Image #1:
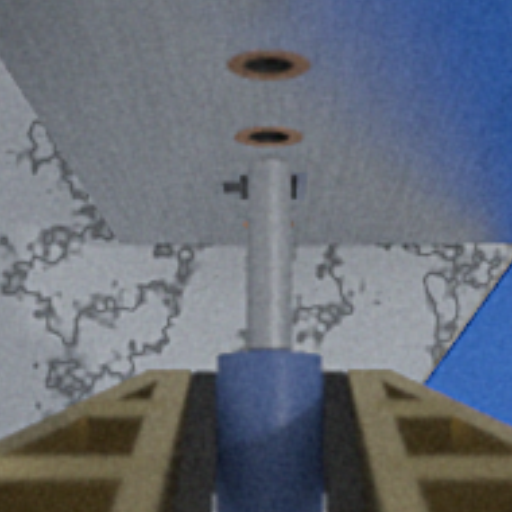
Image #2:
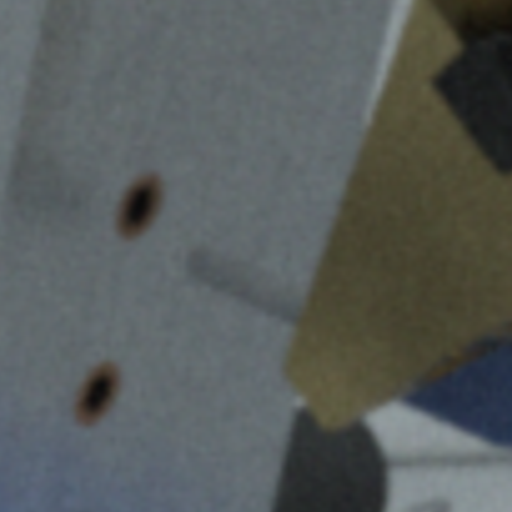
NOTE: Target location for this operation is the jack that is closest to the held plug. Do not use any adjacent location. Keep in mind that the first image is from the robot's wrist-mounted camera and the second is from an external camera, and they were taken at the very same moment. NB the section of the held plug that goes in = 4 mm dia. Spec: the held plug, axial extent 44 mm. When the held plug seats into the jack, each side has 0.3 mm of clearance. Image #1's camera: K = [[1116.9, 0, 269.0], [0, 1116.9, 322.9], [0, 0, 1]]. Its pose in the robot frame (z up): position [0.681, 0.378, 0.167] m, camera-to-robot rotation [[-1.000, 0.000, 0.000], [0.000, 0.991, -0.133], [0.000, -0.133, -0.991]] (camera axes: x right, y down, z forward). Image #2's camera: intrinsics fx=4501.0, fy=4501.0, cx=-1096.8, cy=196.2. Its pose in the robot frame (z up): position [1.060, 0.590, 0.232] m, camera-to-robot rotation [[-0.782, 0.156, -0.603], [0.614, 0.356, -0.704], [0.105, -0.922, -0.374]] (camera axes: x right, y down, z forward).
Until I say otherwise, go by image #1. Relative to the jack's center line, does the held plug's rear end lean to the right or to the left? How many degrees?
0°
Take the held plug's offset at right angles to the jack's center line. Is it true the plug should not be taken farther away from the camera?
Yes
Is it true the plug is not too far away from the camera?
No
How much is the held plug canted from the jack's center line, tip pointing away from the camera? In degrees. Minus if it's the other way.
0
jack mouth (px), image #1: (268, 65)
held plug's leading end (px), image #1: (269, 159)
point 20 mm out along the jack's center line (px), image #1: (268, 286)
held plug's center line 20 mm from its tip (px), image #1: (269, 379)
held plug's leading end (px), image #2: (195, 259)
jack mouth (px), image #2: (139, 206)
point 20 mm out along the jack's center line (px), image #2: (301, 277)
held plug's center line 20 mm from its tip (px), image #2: (361, 333)
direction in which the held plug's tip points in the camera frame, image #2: [-0.61, -0.36, 0.70]
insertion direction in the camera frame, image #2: [-0.61, -0.36, 0.70]
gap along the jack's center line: 7.8 mm
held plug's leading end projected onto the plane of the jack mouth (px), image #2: (134, 231)
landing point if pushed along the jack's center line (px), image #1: (269, 76)
